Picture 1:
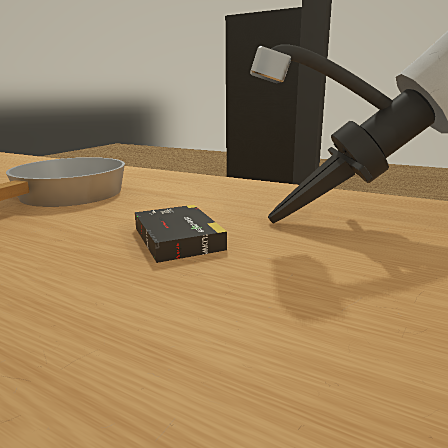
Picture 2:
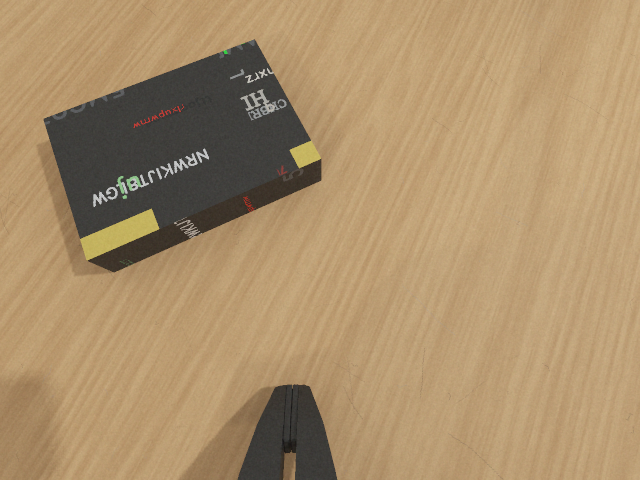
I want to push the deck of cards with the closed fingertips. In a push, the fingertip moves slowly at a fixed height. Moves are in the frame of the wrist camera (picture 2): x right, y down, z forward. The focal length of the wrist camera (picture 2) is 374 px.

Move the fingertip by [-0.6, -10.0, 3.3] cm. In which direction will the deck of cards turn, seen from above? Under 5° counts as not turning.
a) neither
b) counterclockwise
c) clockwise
b

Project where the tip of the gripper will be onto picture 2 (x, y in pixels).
[283, 133]
